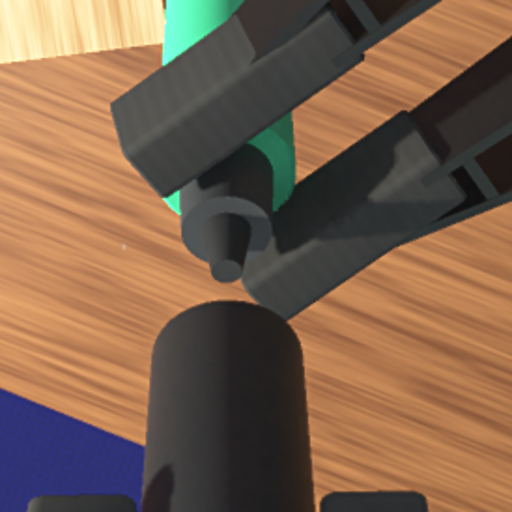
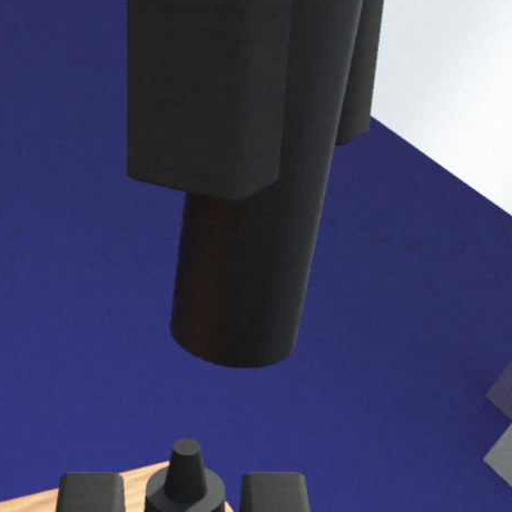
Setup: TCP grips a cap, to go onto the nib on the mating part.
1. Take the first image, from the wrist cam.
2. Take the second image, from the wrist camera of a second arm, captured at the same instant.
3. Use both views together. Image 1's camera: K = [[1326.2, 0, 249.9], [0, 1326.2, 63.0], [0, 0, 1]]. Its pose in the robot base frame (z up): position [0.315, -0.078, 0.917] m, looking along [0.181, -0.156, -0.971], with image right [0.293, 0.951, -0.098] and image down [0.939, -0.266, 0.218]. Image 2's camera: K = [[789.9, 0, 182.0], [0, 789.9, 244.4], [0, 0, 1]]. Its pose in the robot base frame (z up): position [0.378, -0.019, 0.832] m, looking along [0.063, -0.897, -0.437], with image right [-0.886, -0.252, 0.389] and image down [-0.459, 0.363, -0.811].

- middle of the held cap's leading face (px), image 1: [227, 358]
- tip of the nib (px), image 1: [226, 271]
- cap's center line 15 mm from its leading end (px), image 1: [227, 455]
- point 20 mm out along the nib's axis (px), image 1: [227, 388]
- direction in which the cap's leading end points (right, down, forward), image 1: [-0.02, -0.48, 0.88]
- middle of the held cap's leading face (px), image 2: [232, 333]
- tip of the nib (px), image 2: [186, 446]
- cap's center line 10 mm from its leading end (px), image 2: [242, 268]
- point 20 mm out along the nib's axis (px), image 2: [190, 329]
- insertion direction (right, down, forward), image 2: [-0.03, 0.92, 0.38]
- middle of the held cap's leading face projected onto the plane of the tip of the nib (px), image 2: [224, 462]
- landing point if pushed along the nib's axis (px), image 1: [226, 233]
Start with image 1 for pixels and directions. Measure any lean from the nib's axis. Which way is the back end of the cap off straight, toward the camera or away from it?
Toward the camera, by 5°.
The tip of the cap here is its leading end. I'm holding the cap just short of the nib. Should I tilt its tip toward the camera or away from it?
Toward the camera.
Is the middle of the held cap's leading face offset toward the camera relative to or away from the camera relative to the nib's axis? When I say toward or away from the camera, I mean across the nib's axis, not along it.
toward
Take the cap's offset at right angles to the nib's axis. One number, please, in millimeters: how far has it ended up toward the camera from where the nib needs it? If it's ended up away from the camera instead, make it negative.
+6.6 mm
